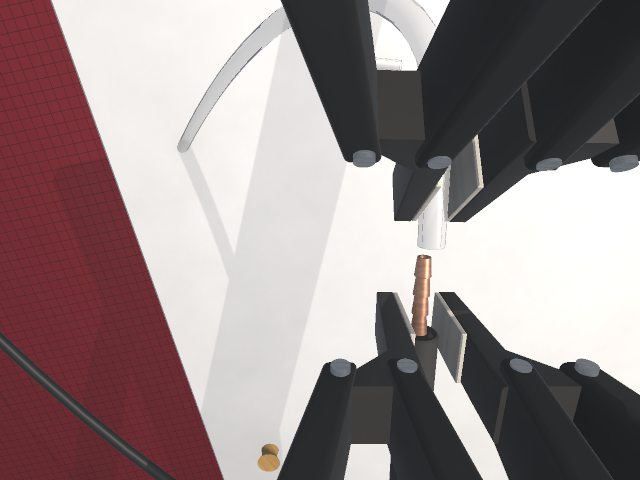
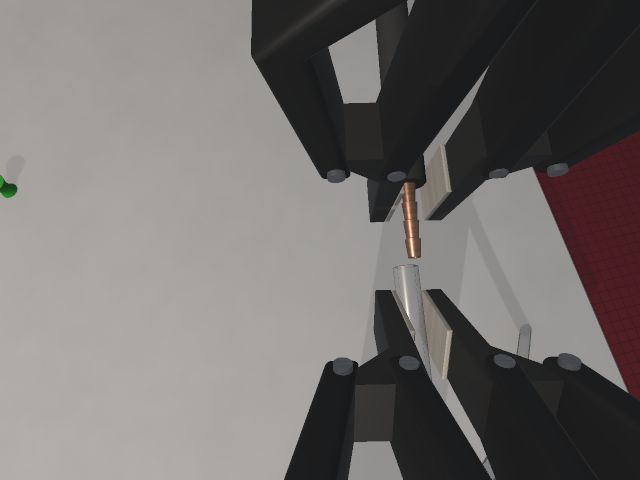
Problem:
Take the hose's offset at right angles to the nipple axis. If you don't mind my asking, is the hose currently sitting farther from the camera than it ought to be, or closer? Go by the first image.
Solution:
farther

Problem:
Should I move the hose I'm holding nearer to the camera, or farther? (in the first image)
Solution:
I should move it nearer.

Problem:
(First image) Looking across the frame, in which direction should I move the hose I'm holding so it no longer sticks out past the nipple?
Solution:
To the left.
